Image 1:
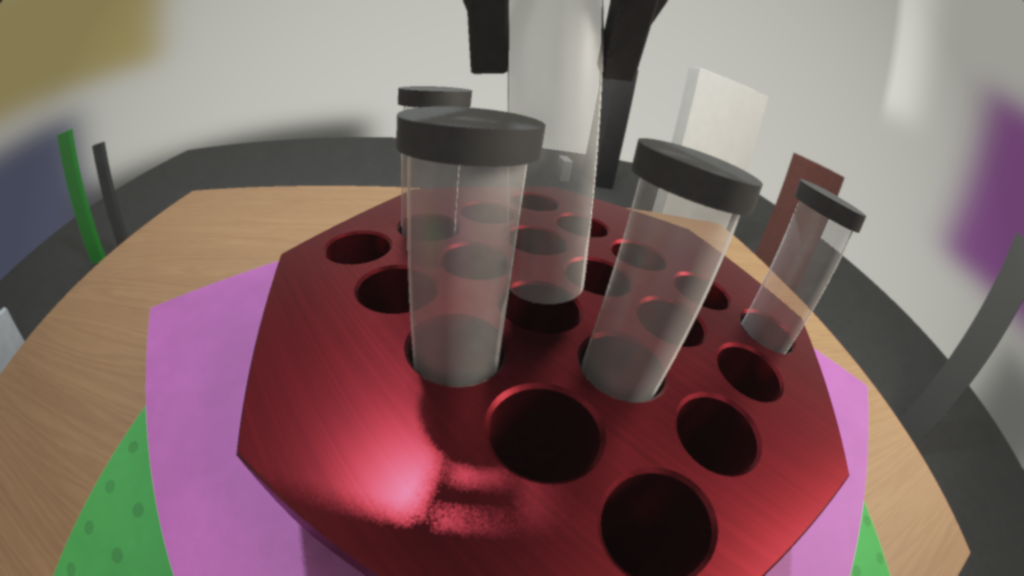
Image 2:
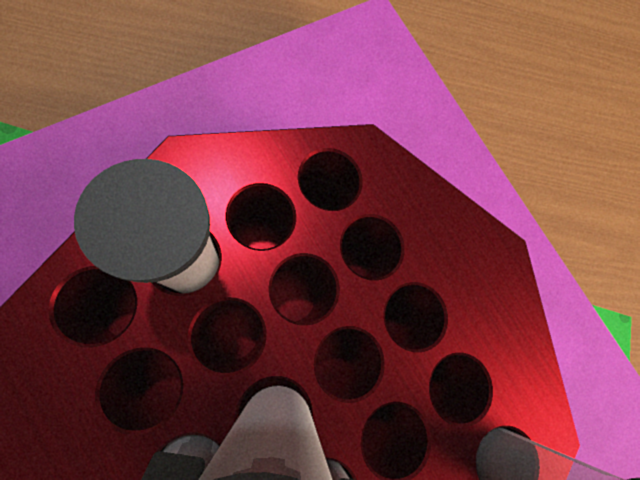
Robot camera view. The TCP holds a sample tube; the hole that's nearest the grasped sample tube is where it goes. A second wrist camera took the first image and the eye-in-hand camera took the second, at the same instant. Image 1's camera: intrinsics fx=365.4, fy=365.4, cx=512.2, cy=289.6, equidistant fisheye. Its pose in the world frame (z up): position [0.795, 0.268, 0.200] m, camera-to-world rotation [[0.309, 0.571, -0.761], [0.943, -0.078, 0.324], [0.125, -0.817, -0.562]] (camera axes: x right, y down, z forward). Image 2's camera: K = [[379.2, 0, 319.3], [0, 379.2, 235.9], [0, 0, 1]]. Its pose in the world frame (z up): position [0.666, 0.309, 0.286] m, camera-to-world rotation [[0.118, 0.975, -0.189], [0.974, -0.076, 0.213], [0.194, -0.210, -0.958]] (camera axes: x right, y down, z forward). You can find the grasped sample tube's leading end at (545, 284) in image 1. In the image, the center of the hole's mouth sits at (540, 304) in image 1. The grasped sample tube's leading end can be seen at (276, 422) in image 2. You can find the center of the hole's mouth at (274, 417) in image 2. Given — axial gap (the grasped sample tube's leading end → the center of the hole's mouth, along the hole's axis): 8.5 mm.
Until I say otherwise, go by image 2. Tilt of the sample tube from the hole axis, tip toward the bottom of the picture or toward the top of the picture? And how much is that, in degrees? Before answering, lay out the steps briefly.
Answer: Tip at (276, 422)
50 mm back along its center line: (271, 464)
If it were straight, that would be at (294, 476)
The difference has a component of 13.3 px toward the top of the picture
At about 4.59 px/mm, that's 13.3 / 4.59 = 2.9 mm
Its tail end leans asin(2.9 / 50) = 3° that way, so its tip points toward the bottom of the picture
=> Down, 3 degrees
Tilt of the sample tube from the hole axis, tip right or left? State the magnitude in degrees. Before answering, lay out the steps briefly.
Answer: Tip at (276, 422)
50 mm back along its center line: (271, 464)
If it were straight, that would be at (294, 476)
The difference has a component of 23.0 px left
At about 4.14 px/mm, that's 23.0 / 4.14 = 5.6 mm
Its tail end leans asin(5.6 / 50) = 6° that way, so its tip points right
=> Right, 6 degrees
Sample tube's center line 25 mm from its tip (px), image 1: (549, 214)
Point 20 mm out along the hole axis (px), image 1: (551, 254)
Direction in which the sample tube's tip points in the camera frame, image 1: [-0.01, 0.84, 0.54]
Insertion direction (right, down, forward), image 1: [-0.13, 0.82, 0.56]
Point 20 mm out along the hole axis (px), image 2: (279, 431)
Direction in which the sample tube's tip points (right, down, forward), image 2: [-0.08, 0.27, 0.96]
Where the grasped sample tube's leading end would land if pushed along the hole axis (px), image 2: (274, 417)
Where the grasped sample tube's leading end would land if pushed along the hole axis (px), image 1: (541, 304)
